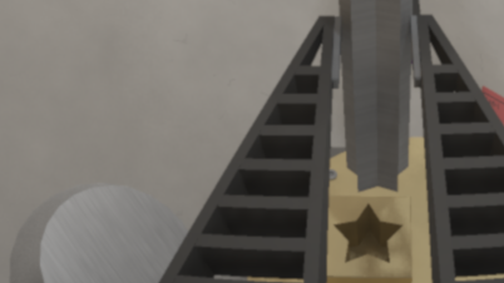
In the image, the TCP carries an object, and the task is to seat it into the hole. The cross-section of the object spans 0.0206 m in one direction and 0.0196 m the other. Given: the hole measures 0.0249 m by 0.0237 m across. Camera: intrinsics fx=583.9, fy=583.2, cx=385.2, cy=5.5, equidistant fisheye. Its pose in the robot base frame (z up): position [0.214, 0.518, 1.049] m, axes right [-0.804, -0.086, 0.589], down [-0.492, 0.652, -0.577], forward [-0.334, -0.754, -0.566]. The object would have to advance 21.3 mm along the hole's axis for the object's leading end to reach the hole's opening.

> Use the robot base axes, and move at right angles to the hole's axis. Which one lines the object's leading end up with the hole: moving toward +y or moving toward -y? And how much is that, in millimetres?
+y, 13.4 mm
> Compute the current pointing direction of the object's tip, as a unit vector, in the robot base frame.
[-0.59, 0.25, -0.77]
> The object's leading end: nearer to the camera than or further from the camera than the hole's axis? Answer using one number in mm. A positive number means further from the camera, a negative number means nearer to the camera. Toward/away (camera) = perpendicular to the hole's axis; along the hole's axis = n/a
13.0
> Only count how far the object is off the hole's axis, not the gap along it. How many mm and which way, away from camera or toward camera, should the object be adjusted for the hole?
13.0 mm toward the camera.
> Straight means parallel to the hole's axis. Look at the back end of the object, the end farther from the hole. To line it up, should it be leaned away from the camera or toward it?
Toward it
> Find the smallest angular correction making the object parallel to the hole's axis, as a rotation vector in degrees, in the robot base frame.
[-15, -2, 11]
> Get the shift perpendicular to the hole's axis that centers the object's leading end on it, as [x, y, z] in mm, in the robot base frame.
[1.4, 13.4, -2.0]
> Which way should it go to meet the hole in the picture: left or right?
Left
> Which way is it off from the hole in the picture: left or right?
Right
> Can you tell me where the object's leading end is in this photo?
(377, 174)
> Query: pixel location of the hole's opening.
(367, 235)
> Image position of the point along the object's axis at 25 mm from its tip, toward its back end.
(376, 114)
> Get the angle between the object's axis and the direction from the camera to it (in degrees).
47.3°
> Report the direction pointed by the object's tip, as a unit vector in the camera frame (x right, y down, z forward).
[0.00, 0.90, 0.44]
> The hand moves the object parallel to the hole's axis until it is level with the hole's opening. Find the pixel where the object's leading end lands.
(378, 202)
